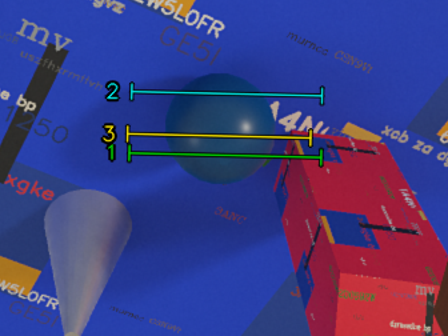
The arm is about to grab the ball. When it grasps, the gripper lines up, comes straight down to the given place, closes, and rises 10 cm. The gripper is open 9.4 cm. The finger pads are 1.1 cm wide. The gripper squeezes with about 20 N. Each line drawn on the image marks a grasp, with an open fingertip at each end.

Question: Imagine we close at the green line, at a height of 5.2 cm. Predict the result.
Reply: It slips out of the fingers as they lift.
